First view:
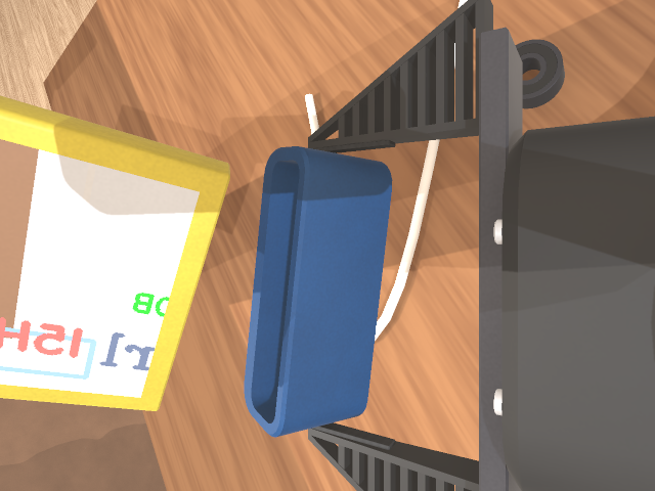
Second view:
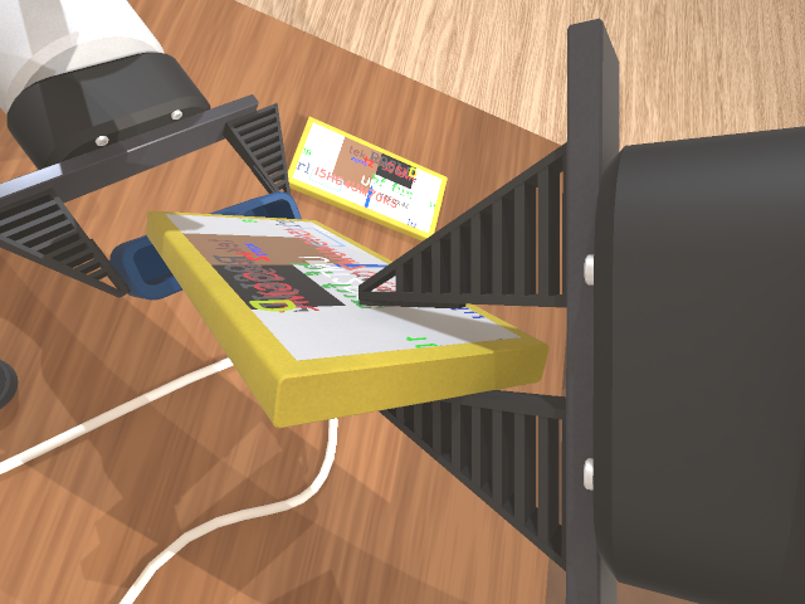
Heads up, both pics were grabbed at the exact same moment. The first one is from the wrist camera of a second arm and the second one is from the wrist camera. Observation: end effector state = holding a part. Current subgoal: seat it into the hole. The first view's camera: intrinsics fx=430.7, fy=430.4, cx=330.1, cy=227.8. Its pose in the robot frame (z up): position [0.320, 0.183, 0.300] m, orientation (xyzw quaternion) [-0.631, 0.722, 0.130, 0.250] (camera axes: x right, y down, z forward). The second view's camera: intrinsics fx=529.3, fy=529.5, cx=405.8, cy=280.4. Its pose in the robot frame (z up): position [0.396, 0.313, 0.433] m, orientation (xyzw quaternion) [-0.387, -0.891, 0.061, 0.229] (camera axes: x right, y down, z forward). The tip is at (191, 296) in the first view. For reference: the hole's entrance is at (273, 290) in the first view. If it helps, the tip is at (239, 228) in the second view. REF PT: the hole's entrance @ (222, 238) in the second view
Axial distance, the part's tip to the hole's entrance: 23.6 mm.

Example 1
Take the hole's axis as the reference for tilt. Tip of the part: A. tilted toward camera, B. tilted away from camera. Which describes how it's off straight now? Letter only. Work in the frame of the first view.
A

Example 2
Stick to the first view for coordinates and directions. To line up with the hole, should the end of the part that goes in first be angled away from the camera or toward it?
away

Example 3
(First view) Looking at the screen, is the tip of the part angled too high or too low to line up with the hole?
Too low

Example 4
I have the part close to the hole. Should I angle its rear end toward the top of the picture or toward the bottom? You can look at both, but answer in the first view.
Bottom

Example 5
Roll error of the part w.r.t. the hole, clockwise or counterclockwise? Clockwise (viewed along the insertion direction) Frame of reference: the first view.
Clockwise

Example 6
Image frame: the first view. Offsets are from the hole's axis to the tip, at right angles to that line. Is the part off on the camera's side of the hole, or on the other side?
the camera's side

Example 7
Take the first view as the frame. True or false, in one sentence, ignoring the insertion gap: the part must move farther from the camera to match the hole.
True, it must move farther from the camera.
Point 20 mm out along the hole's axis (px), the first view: (201, 293)
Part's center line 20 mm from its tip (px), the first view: (99, 279)
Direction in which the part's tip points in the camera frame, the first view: [0.91, 0.24, 0.35]
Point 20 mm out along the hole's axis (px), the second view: (239, 236)
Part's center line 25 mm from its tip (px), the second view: (259, 244)
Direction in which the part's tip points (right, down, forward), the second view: [-0.54, -0.31, 0.78]
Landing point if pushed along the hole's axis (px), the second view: (218, 231)
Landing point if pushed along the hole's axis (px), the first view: (279, 292)
